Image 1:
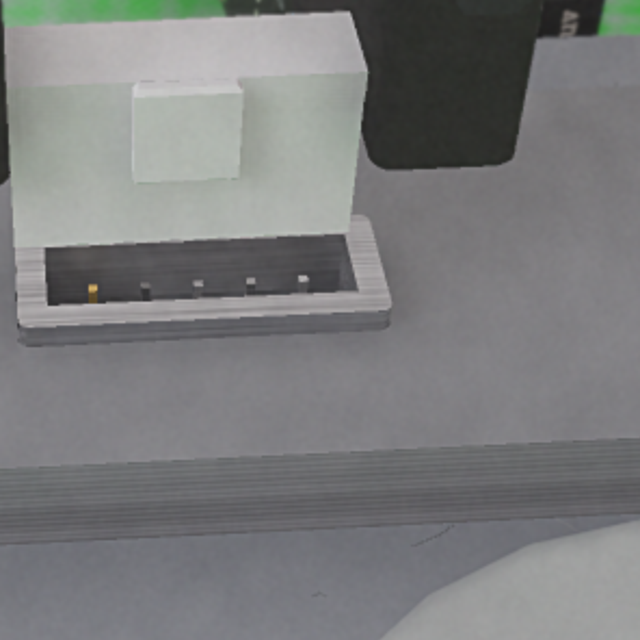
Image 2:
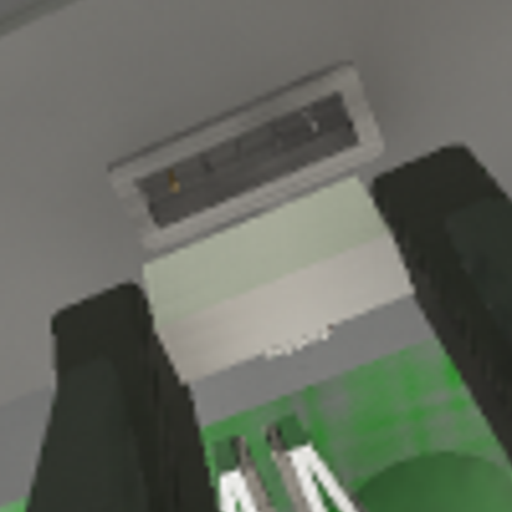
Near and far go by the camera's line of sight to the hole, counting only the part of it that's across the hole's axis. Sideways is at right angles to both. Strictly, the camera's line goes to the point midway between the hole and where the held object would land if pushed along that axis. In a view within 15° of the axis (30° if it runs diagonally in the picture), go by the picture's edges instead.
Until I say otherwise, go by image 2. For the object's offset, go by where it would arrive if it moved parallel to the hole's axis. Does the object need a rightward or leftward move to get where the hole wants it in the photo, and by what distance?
Rightward, 2.2 mm

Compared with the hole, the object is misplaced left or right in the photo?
Left

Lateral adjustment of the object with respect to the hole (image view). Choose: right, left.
Right

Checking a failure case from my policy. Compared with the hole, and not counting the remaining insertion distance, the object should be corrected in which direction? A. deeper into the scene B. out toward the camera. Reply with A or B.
B

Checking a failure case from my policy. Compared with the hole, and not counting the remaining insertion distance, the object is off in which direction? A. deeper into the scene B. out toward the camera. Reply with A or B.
A

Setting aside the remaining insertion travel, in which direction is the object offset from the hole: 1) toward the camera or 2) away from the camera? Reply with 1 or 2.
2
